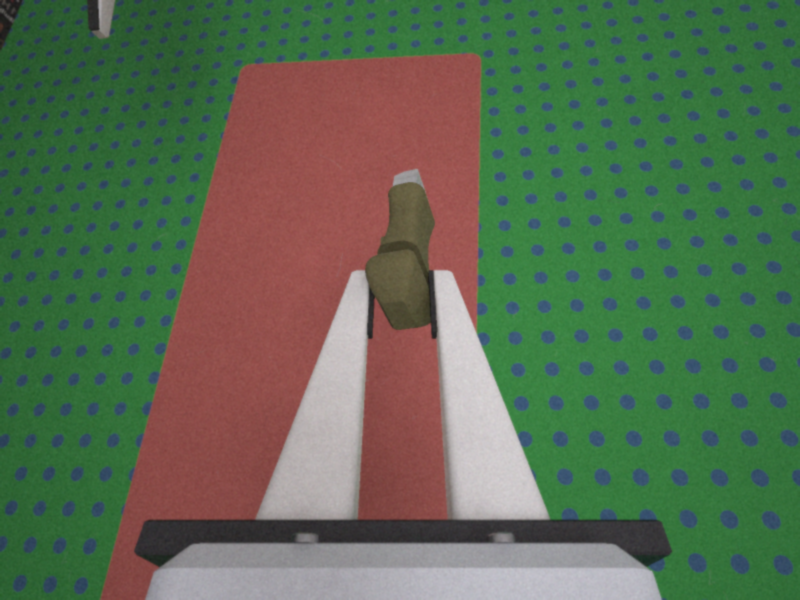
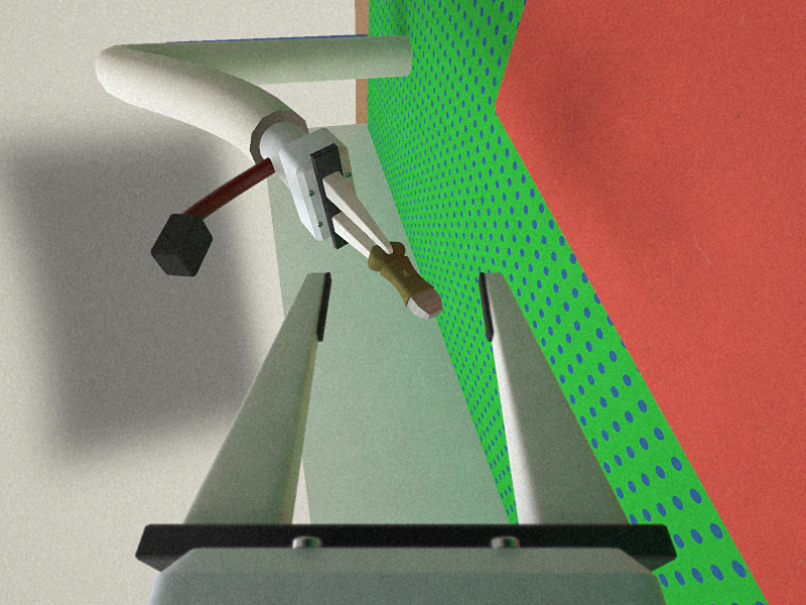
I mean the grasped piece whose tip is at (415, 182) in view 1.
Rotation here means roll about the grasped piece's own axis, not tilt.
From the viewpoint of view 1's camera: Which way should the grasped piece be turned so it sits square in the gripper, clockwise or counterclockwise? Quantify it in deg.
18.0° clockwise
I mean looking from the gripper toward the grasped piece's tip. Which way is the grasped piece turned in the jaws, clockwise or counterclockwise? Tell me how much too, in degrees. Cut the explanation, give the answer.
18.0° counterclockwise
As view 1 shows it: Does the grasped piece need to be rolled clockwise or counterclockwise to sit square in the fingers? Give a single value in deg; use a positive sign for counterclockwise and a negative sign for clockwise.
-18.0
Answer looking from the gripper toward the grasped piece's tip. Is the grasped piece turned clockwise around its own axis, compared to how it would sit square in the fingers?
no
